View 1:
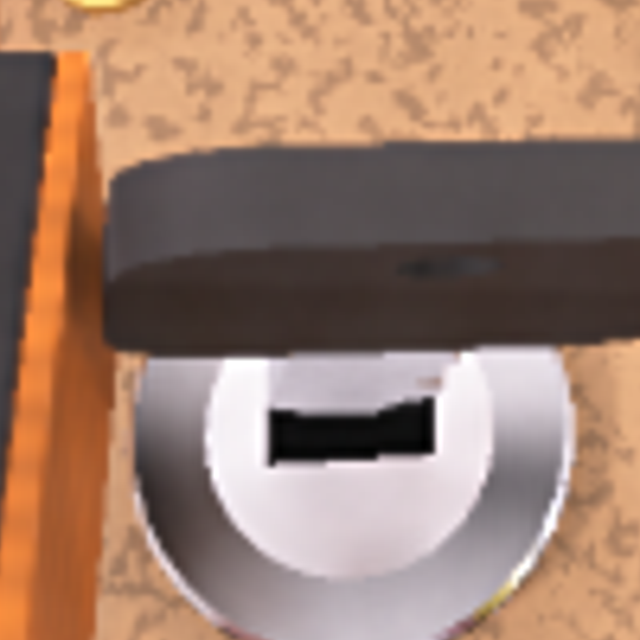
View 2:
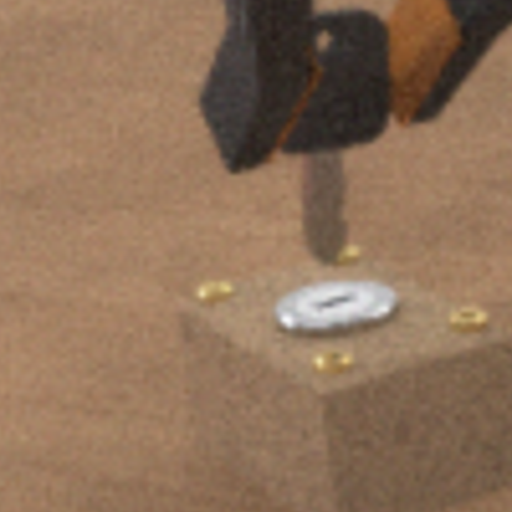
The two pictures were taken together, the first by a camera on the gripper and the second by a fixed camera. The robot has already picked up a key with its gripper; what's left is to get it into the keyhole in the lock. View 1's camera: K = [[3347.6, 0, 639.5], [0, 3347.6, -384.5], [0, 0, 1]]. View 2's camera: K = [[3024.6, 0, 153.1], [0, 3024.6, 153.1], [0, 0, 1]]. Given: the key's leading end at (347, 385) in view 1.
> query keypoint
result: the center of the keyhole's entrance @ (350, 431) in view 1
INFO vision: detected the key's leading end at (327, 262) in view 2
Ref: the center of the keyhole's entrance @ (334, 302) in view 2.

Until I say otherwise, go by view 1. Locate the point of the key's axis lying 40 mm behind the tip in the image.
(447, 217)
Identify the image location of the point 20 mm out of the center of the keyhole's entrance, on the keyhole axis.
(337, 366)
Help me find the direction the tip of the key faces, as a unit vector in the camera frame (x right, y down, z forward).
[-0.17, 0.36, 0.92]
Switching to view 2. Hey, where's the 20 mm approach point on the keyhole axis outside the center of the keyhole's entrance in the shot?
(320, 194)
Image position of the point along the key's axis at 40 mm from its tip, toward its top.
(323, 39)
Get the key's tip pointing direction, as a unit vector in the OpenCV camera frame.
[0.03, 0.97, 0.25]
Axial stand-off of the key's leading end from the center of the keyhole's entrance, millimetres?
7.0 mm
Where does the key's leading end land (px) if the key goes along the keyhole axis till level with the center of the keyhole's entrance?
(332, 300)
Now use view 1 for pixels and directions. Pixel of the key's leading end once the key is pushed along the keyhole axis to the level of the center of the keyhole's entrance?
(351, 407)
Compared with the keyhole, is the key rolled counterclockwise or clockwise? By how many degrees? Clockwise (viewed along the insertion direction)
0°
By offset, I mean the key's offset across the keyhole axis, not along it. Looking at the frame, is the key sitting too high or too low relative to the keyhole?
Too high
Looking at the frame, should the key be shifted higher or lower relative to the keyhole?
Lower
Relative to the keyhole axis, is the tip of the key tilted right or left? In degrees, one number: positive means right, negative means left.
-7
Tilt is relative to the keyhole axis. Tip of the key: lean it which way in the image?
Right
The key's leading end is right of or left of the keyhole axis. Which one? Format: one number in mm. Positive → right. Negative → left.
0.0
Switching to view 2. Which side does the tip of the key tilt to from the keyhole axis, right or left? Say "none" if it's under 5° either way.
left
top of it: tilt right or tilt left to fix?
left
